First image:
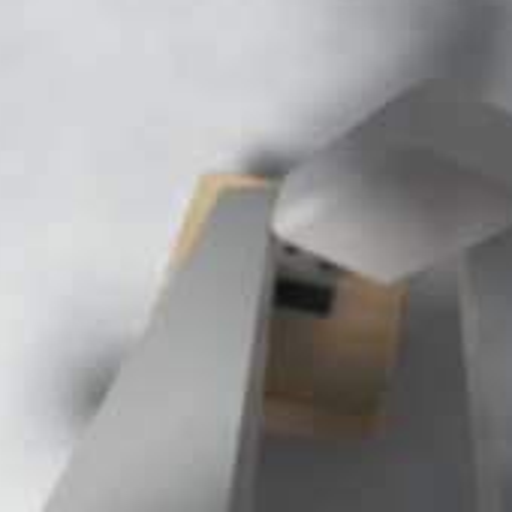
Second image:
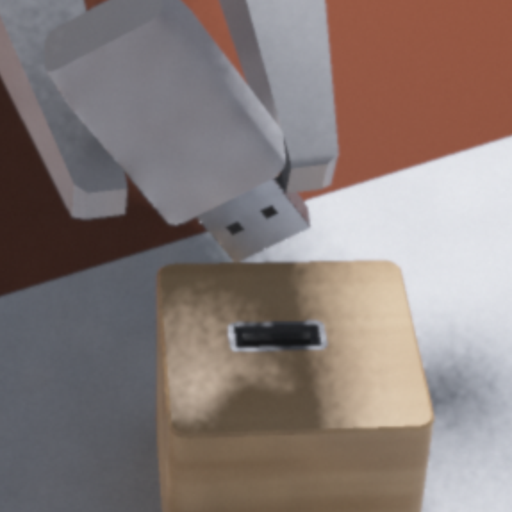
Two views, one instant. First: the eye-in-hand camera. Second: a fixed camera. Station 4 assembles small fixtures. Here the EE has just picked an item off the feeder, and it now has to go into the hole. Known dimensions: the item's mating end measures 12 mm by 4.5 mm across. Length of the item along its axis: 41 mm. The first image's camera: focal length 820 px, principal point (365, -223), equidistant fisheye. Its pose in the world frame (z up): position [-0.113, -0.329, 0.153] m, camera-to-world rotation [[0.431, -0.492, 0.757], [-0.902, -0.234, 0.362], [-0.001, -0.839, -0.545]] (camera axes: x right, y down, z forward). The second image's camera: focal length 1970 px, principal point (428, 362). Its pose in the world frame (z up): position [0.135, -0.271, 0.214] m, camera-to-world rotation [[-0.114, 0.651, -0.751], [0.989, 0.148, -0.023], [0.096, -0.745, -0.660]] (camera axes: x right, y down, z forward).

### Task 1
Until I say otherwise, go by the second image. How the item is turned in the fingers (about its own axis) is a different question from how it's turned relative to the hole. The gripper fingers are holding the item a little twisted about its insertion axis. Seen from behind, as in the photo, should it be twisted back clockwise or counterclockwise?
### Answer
Counterclockwise
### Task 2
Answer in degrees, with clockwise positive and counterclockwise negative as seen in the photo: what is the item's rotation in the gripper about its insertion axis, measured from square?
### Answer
+13°
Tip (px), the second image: (272, 235)
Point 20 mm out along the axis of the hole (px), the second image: (284, 225)
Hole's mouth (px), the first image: (291, 294)
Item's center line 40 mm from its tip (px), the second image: (108, 30)
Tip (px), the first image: (291, 254)
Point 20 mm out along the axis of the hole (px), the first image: (280, 242)
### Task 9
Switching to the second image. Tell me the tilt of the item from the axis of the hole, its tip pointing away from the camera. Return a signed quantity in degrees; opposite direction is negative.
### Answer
7
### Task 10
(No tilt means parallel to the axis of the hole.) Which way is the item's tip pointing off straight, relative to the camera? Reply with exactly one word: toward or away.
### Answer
away
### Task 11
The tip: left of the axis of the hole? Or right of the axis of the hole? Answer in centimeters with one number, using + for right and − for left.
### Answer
-0.15
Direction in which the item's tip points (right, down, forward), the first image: [-0.54, 0.67, 0.51]
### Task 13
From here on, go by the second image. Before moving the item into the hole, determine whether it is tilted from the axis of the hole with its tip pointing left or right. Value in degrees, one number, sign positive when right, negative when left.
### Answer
32
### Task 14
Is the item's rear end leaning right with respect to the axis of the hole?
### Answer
No
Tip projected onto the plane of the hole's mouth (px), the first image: (300, 299)
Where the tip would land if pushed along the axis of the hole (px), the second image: (266, 333)
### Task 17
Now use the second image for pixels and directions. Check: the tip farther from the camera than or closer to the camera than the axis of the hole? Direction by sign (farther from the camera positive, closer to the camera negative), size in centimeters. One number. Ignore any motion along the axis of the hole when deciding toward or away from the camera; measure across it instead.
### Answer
0.04
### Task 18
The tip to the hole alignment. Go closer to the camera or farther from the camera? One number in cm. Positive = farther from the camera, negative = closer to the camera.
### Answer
-0.04
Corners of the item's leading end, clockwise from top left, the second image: (233, 243), (309, 206), (312, 228), (235, 265)
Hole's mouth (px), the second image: (277, 336)
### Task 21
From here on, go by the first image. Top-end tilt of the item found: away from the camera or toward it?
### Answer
The top end is tilted 12° toward the camera.
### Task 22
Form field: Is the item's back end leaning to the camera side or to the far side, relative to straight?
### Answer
The back end leans 12° to the camera side.
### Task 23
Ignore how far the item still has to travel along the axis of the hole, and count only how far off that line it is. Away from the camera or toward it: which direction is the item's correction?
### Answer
Away from the camera.
